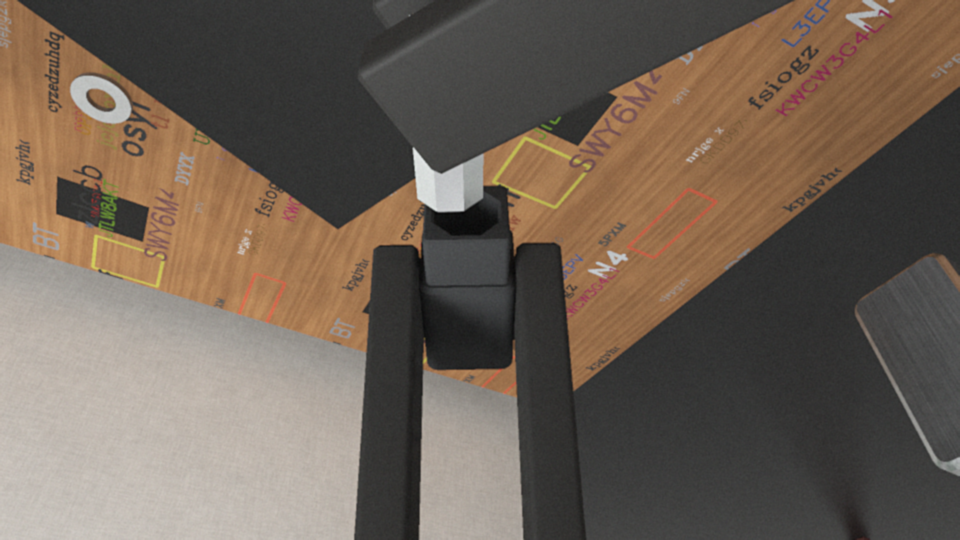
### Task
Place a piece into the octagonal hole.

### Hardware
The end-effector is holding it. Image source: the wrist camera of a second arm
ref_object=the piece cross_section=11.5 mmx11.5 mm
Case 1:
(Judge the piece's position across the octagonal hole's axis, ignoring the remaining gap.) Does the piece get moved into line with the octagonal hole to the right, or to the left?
right
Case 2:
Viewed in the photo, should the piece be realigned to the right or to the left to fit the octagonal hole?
Right
